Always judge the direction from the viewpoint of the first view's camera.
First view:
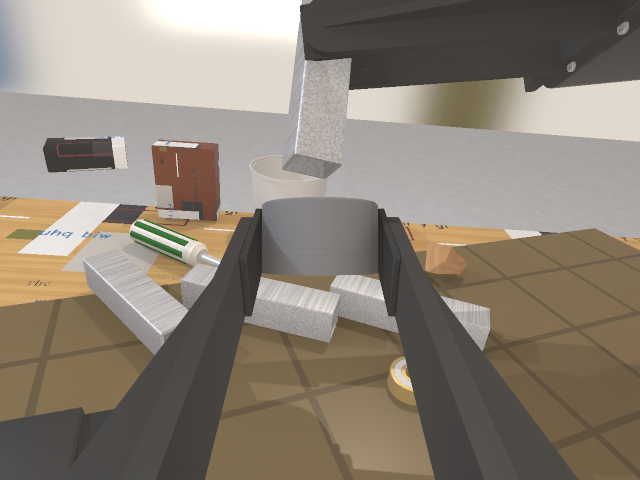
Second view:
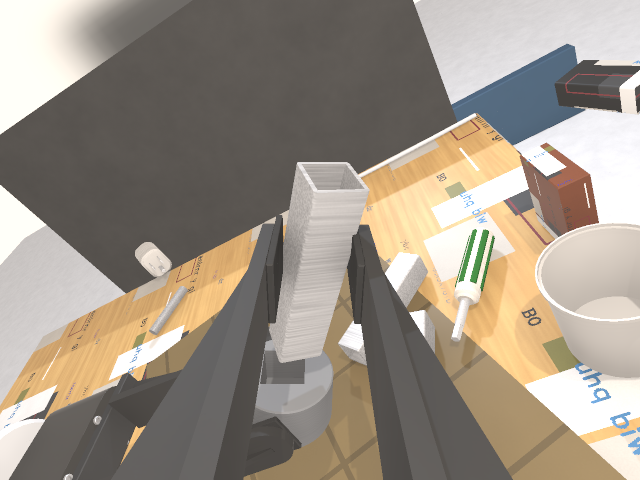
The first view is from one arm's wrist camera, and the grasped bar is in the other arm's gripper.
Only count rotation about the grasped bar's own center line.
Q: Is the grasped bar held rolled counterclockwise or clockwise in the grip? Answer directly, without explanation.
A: clockwise
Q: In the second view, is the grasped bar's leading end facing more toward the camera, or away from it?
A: away
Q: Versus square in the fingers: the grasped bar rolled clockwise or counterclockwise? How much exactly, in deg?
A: 20° clockwise
